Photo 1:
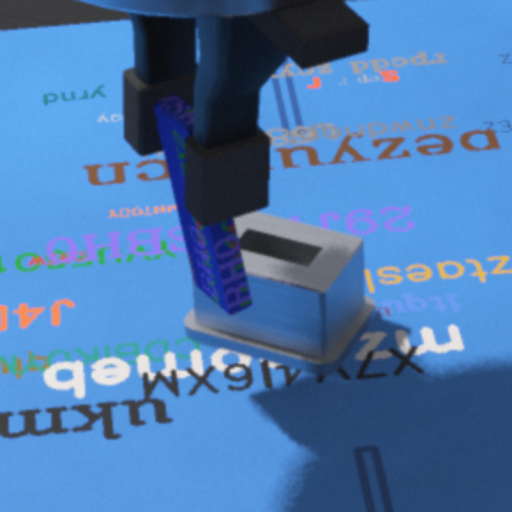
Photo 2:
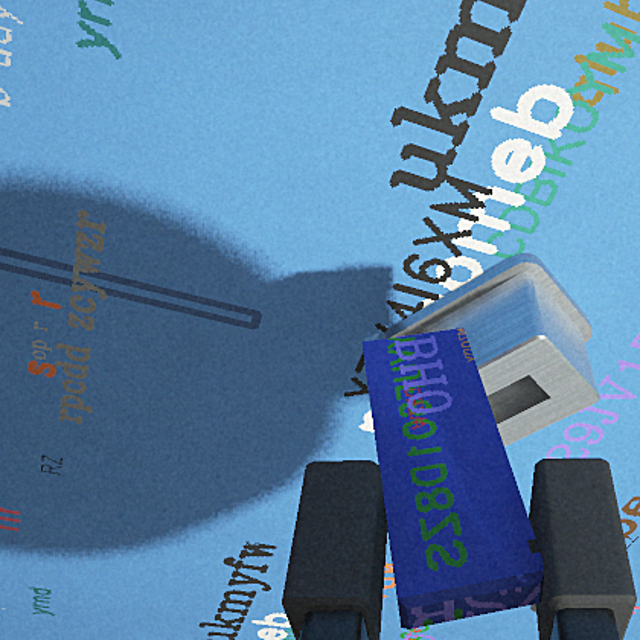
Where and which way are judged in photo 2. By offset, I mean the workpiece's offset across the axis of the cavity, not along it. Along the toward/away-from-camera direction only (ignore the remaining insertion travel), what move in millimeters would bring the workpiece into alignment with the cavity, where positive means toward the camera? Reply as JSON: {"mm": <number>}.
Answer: {"mm": -19}

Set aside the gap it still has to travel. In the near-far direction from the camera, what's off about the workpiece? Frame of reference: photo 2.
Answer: It's too near the camera.

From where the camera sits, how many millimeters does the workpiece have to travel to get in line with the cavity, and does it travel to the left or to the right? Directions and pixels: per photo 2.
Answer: 12 mm, to the right

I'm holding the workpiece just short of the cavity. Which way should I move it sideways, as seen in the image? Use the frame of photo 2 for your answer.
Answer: Right.

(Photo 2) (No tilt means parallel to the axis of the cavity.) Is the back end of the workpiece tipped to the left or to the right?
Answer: right

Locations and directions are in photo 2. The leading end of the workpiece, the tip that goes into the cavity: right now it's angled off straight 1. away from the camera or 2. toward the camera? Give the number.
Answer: 1

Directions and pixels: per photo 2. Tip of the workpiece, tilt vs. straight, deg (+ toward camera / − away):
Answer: -5°

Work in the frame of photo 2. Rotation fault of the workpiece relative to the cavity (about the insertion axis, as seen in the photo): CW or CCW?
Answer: CW
